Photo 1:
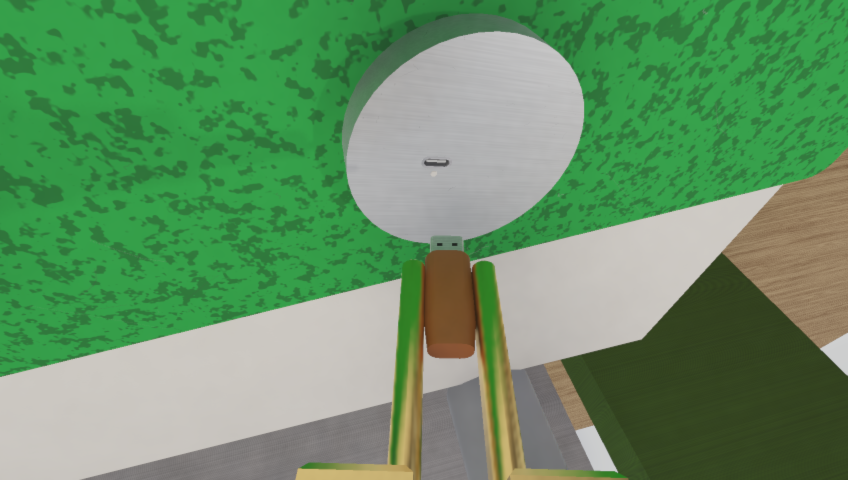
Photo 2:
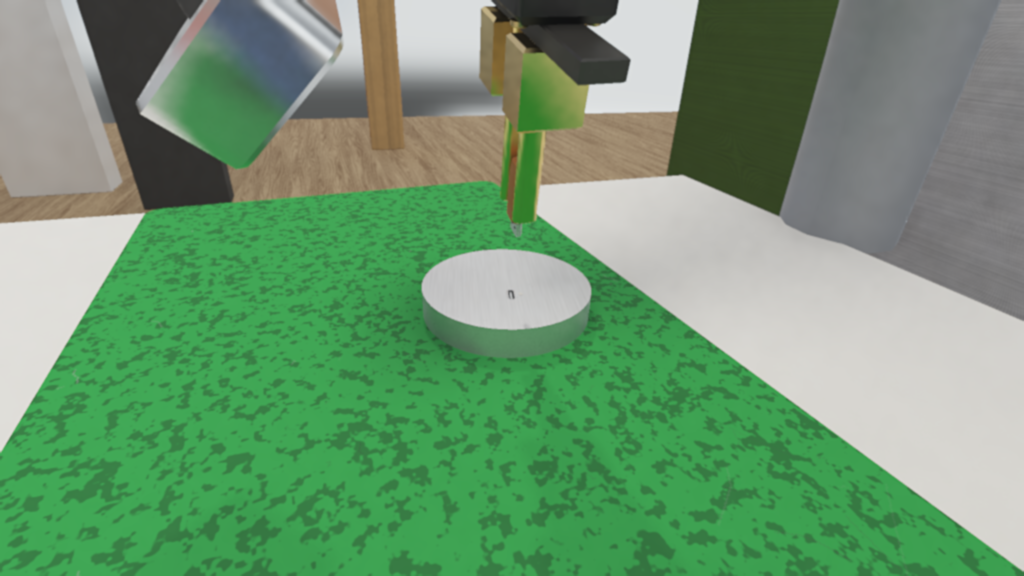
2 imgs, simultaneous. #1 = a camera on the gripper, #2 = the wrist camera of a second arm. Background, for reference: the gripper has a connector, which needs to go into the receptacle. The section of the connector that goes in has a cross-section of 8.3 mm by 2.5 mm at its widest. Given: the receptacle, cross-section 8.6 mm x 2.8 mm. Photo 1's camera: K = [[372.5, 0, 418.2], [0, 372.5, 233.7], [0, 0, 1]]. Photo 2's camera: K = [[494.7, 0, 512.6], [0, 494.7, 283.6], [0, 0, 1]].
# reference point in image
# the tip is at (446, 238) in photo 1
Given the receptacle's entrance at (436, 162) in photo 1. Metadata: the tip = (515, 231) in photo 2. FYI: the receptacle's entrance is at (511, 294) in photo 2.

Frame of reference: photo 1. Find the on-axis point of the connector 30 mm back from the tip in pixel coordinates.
(450, 347)

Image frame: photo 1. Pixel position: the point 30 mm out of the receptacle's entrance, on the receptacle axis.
(466, 229)

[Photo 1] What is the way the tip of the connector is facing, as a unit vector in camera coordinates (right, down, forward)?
[0.03, -0.70, 0.71]

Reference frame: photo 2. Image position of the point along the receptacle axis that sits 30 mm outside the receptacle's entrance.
(513, 232)

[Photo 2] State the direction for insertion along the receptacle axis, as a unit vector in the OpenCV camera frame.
[-0.04, 0.88, 0.46]

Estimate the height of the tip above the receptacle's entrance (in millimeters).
33.0 mm

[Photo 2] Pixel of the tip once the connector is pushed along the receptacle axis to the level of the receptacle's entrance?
(512, 301)

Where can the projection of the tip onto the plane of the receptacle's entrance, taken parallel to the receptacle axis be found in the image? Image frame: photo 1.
(417, 161)

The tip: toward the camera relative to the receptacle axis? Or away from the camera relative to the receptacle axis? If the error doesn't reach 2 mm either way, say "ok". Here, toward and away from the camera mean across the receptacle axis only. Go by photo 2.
toward

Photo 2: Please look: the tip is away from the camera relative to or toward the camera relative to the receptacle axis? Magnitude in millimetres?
toward, 6.5 mm

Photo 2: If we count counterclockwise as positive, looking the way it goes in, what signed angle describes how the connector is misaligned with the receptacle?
13.2°

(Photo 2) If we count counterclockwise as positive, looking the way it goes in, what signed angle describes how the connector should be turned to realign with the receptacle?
-13.2°

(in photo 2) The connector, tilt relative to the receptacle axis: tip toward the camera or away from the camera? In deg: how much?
away, 14.9°
